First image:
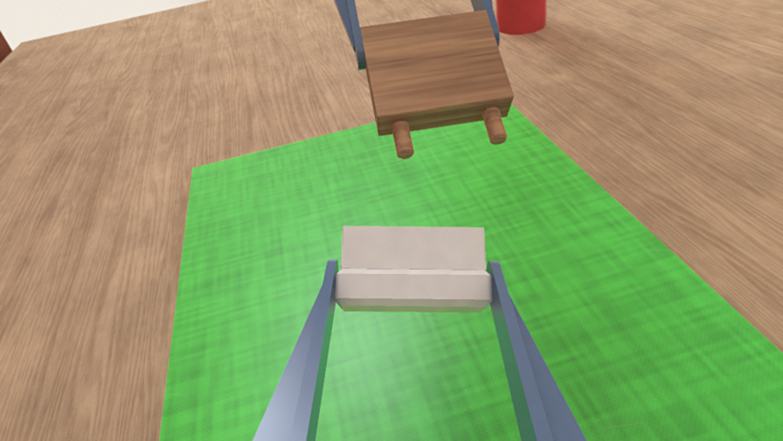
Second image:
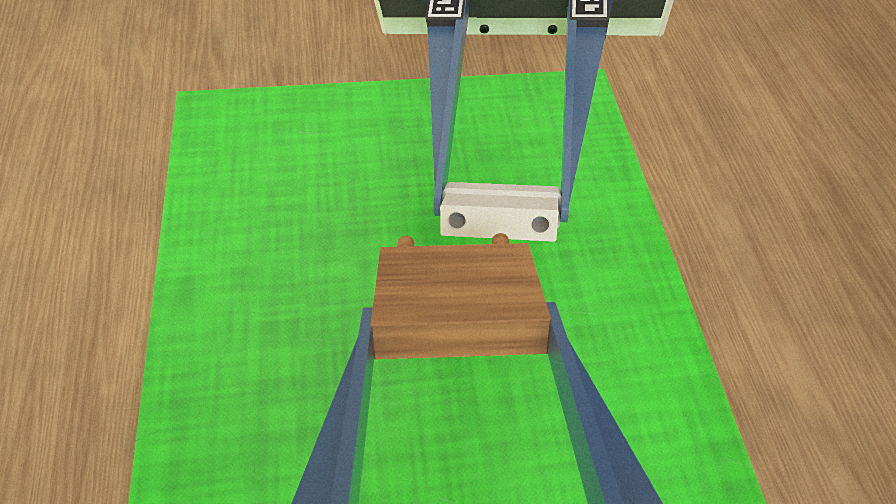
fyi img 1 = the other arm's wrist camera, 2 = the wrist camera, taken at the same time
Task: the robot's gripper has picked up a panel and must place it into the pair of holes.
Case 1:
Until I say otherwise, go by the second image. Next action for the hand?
Tilt the panel's back end 11.4° left and 3.4° to the near side, pivoting on its leading end. Shift the panel 13.5 mm right and 1.1 mm to the far side. Then guide it straight in.
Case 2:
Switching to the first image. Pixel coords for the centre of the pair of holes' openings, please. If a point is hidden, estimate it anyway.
(412, 232)
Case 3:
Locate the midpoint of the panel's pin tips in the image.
(452, 148)
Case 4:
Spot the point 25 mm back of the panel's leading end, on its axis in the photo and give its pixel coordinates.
(437, 86)
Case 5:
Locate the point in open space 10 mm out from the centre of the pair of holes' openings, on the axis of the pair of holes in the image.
(412, 202)
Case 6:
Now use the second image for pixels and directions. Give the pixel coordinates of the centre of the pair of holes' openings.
(498, 223)
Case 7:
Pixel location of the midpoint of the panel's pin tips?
(453, 241)
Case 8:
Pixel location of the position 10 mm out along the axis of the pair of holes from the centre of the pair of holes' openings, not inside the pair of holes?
(496, 233)
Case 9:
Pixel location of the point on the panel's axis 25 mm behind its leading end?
(456, 283)
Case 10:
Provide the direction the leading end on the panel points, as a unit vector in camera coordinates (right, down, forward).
[-0.03, -0.51, 0.86]
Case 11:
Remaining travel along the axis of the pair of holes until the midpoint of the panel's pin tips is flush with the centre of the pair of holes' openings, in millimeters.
27.3 mm
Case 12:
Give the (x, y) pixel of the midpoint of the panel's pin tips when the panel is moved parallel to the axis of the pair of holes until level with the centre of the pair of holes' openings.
(463, 211)
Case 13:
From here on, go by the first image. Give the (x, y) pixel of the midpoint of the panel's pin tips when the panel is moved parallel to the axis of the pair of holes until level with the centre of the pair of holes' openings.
(455, 229)
